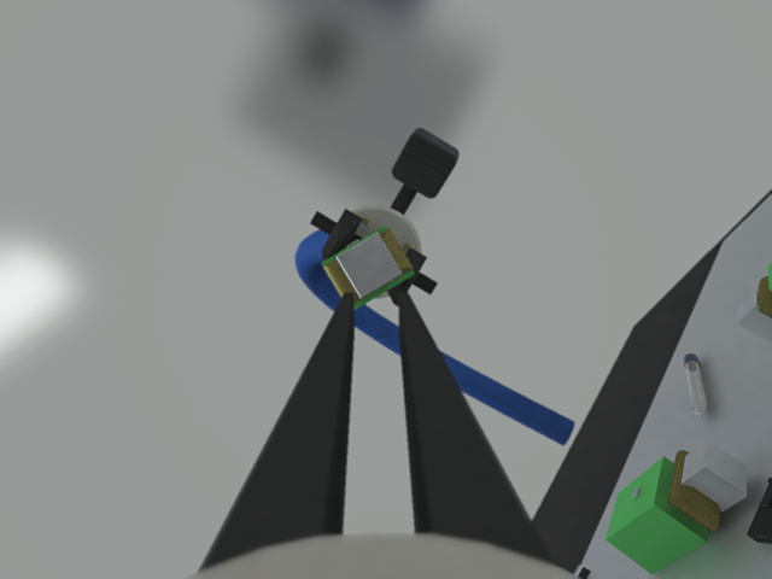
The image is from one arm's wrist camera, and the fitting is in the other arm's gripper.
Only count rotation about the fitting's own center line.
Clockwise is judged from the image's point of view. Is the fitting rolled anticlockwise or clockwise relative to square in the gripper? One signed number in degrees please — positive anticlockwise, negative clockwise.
-28.8
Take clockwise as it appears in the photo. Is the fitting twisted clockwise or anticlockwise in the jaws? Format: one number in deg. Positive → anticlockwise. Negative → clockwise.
-28.8
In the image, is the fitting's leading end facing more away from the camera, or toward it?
toward
